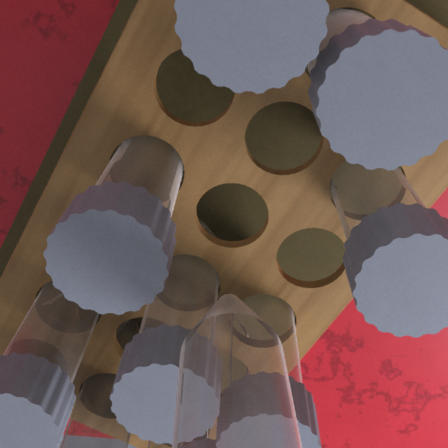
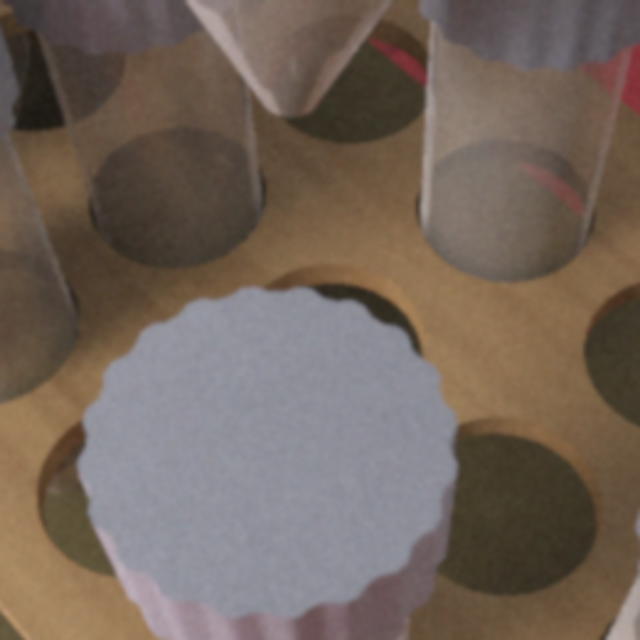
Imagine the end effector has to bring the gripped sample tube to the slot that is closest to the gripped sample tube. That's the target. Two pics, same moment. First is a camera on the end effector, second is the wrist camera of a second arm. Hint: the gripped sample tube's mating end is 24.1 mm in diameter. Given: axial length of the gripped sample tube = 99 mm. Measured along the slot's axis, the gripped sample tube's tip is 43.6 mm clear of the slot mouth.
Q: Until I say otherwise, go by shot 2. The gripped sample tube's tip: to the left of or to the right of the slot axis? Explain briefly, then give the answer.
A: Tip at (289, 93), slot at (330, 340)
Gap along the axis ≈ 43.6 mm
Pushed straight in, it lands at (310, 337)
Its miss has a component of 19.5 px to the left
Scale that way ≈ 7.36 px/mm
Offset = 19.5 / 7.36 = 2.6 mm
Answer: Left
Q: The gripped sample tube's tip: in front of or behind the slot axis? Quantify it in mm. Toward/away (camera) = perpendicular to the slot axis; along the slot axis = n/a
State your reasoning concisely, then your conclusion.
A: Shot 2: tip at (289, 93), slot at (330, 340)
Shot 1: tip at (228, 303), slot at (231, 216)
Let g be the gap along the axis, d the offset away from shot 2's camera, and s the offset to the right in shot 2
s ≈ -2.7 mm
In shot 2 it looks 25.2 mm out along the axis: 0.57 g + 0.82 d + 0.01 s = 25.2
In shot 1 it looks 0.5 mm across the axis (right is positive): -0.91 d - 0.41 s = 0.5
Solving: g = 43.3 mm, d = 0.7 mm
Answer: 0.7 mm behind
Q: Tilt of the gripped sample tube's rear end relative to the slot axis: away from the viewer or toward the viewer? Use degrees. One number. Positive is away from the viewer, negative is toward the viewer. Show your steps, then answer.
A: If it were straight, the gripped sample tube would be seen about 45° from end-on
It's seen about 40° from end-on
Its rear end leans 45 - 40 = 5° toward the viewer, so its tip points away from the viewer
Answer: -5
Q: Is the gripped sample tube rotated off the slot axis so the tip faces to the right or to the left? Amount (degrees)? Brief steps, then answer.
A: Tip at (289, 93)
10 mm back along its center line: (288, 19)
If it were straight, that would be at (283, 12)
The difference has a component of 5.2 px to the right
At about 10.5 px/mm, that's 5.2 / 10.5 = 0.5 mm
Its rear end leans asin(0.5 / 10) = 3° that way, so its tip points to the left
Answer: 3 degrees left
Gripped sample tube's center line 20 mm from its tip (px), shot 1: (231, 352)
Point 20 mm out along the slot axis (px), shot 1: (230, 247)
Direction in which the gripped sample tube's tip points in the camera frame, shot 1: [-0.03, -0.32, 0.95]
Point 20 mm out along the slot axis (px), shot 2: (324, 245)
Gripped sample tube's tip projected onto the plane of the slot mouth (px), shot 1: (232, 223)
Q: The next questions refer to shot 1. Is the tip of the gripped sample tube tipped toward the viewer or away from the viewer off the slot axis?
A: Away
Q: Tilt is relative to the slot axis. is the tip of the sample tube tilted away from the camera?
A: yes
